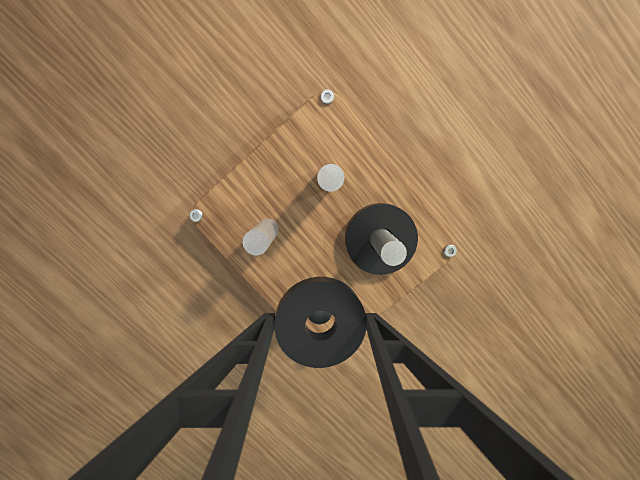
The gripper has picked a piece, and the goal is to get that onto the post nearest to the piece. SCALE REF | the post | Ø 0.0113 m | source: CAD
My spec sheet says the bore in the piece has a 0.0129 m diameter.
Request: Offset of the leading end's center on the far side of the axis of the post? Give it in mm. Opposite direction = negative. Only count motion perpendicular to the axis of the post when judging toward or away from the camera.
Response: -1
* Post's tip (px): [319, 312]
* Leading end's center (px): [319, 318]
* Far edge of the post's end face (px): [319, 324]

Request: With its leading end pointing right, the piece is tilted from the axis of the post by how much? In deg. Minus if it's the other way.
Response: -4.7

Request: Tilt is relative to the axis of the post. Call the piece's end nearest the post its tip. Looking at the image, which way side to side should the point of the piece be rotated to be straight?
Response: Right

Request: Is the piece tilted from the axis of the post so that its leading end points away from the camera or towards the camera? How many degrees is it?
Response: Away, 0.5°
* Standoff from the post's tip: 9 mm
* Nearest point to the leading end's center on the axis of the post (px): [319, 321]
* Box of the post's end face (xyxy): [307, 301, 331, 324]
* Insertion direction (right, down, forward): [0.00, -0.20, 0.98]
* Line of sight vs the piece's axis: 24.5°
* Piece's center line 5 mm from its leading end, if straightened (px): [319, 323]
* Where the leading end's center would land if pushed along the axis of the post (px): [319, 310]
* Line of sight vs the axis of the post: 23.7°
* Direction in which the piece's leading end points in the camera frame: [-0.08, -0.19, 0.98]
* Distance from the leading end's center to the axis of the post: 1 mm
